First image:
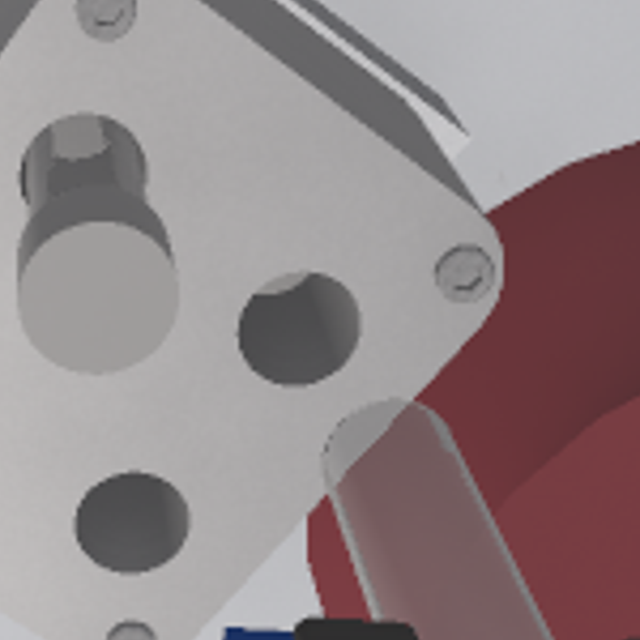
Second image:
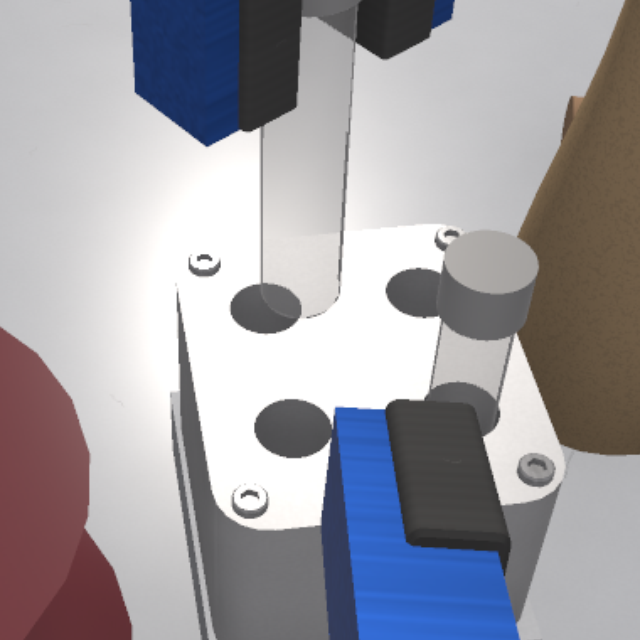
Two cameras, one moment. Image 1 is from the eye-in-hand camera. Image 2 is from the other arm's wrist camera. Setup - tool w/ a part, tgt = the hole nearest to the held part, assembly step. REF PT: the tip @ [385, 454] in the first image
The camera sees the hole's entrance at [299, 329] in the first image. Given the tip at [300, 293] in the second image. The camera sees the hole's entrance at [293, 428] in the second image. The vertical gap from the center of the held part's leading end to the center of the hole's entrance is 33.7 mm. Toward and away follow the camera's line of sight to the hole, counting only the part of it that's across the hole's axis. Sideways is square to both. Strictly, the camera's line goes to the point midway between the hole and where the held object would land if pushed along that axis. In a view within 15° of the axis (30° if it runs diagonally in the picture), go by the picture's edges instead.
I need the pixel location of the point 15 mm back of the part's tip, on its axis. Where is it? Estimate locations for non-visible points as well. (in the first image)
[420, 538]

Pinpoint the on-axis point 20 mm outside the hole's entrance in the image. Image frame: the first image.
[328, 411]

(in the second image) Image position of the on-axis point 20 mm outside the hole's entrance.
[298, 342]

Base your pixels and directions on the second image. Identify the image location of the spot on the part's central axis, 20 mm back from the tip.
[303, 183]

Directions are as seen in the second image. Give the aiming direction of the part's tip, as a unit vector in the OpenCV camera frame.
[0.04, 0.65, 0.76]

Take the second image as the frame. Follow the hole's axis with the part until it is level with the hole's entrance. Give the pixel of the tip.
[290, 444]

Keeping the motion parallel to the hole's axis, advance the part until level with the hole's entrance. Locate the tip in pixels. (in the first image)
[328, 309]

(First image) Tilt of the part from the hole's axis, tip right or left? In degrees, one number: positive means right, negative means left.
-1

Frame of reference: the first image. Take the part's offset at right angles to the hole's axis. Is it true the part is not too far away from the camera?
Yes

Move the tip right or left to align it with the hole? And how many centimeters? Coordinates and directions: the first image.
0.34 cm left

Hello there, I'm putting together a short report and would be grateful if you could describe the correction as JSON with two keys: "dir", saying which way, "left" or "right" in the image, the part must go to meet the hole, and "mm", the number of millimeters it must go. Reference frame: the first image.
{"dir": "left", "mm": 3.4}
